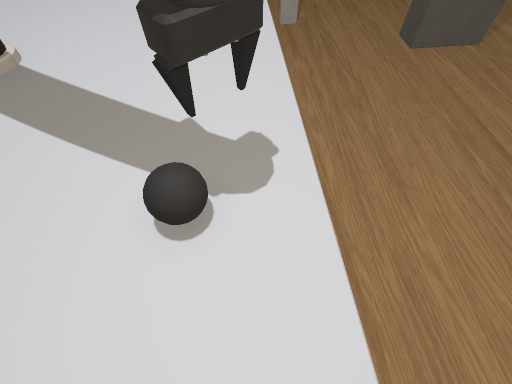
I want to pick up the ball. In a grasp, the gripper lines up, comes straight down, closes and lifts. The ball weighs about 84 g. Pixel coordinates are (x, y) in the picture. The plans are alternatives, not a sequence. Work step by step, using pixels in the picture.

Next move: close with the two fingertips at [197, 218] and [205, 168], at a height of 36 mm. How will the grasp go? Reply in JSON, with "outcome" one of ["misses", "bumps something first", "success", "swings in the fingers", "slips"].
Way in: clear.
The fingers overlap it by 19 mm from their tips.
They meet a corner or a slope.
That's too steep for friction to hold.
Answer: {"outcome": "slips"}

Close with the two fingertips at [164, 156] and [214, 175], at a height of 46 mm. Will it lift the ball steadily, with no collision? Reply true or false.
Way in: clear.
The fingers overlap it by 7 mm from their tips.
They meet a corner or a slope.
That's too steep for friction to hold.
Answer: false
